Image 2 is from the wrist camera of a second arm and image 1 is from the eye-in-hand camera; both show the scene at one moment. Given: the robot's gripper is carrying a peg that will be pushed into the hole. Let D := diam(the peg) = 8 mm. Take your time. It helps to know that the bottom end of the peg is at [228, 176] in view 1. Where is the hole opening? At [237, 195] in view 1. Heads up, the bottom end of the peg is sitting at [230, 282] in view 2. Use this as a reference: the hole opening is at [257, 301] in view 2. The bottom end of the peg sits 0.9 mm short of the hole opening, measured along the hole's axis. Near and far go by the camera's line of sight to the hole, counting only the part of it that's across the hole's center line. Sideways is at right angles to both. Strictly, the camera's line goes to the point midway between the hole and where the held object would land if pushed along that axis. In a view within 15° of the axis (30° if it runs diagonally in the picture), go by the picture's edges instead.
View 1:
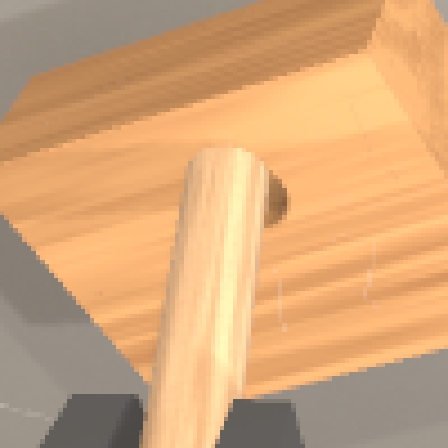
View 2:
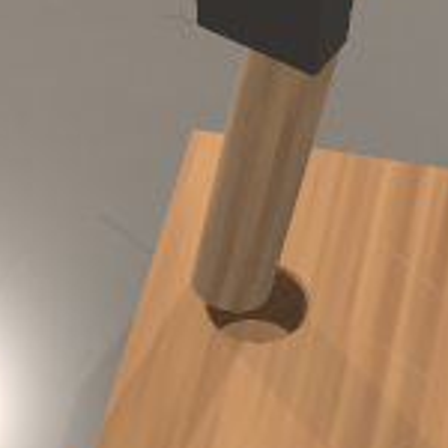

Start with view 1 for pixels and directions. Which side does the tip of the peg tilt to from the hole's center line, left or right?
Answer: Left
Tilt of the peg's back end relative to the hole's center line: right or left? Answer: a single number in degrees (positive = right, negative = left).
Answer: +10
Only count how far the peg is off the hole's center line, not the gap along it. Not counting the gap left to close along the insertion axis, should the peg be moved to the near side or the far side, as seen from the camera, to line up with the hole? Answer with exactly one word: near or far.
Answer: far
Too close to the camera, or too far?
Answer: Too close.
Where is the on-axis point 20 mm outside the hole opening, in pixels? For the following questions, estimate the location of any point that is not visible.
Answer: [178, 325]
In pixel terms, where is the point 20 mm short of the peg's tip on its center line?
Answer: [208, 316]
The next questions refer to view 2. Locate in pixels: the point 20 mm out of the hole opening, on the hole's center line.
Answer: [268, 160]
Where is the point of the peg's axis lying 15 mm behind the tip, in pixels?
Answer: [260, 167]
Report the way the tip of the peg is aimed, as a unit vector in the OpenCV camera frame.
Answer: [-0.08, 0.67, 0.74]
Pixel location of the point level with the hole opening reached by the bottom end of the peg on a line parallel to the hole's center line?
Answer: [230, 288]
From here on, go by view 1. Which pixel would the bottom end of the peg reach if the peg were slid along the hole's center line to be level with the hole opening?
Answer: [230, 170]
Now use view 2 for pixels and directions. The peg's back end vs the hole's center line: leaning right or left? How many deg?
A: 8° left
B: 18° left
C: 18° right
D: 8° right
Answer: D
